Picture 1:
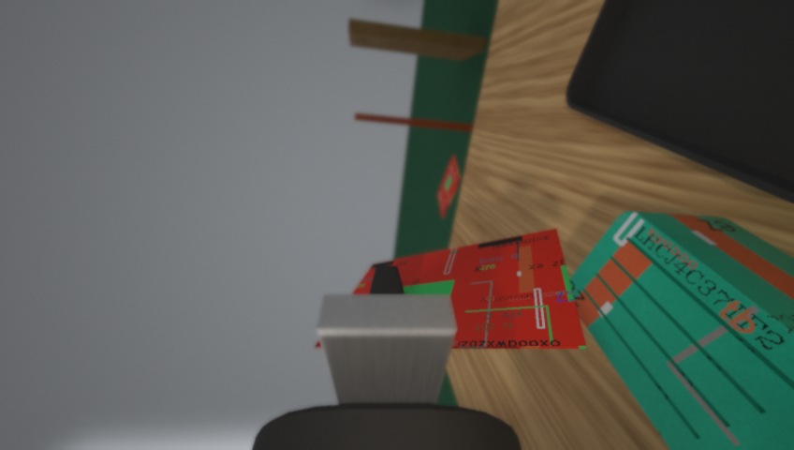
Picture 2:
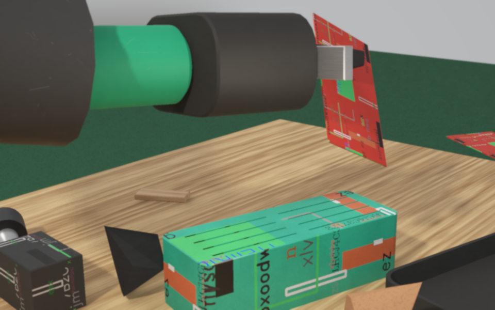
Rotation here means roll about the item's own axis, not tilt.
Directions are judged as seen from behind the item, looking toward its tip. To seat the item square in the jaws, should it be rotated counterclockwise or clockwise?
Clockwise
